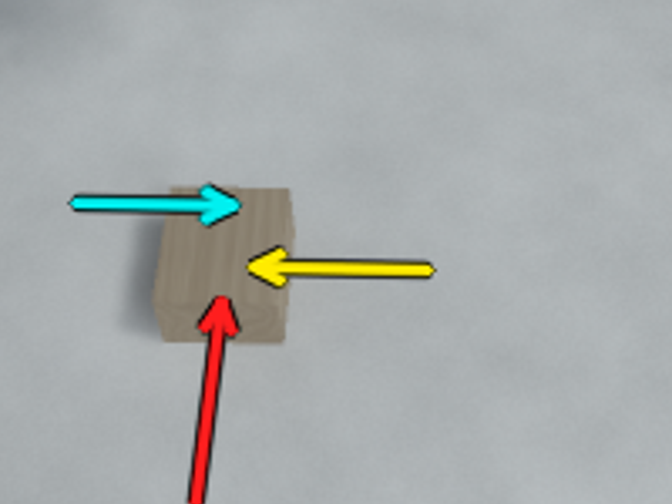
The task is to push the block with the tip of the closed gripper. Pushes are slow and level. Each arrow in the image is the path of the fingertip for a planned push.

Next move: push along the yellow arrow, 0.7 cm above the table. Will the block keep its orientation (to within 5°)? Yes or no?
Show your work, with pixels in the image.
The push goes from [428, 270] to [254, 267].
In the image, it goes mostly left.
The center of mass is at [226, 264].
The push's line passes through the center of mass.
Pushing left, through the center of mass, slides it with almost no turn.
Answer: Yes
